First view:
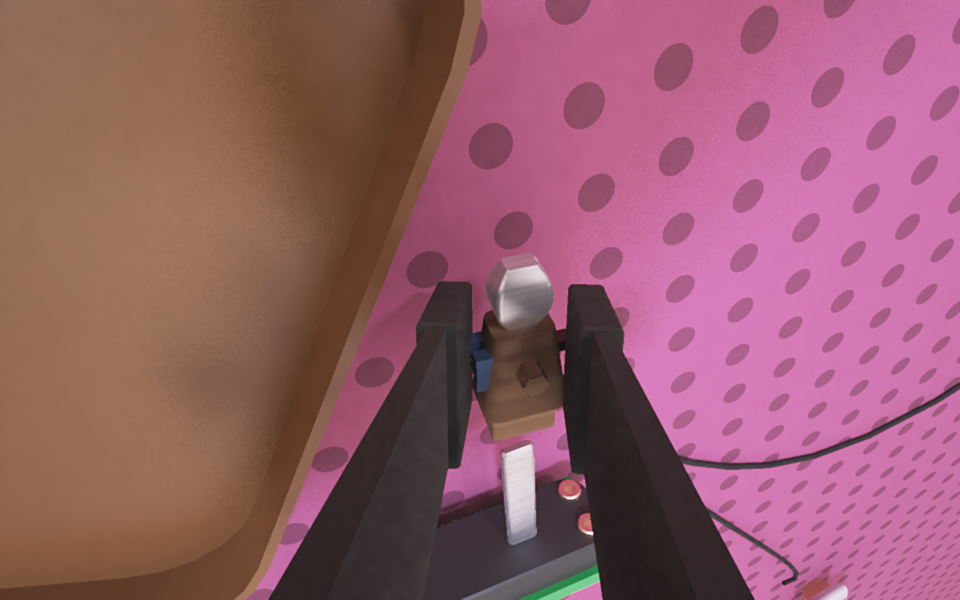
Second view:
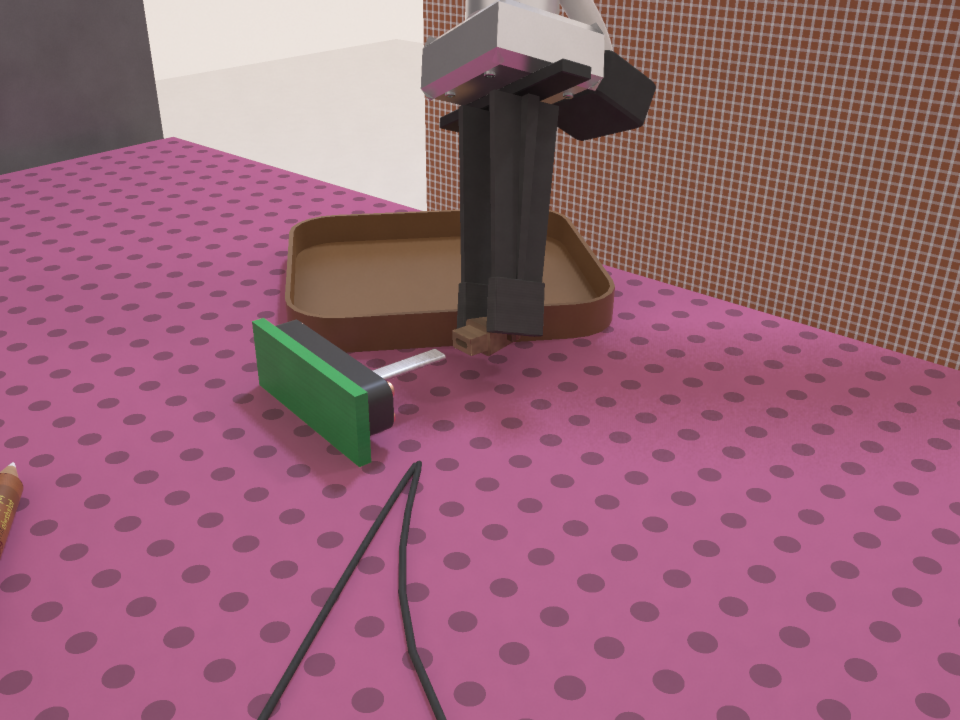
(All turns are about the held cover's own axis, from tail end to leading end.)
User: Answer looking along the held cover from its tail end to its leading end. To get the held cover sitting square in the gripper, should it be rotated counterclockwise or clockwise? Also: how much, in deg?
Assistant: clockwise, 20°
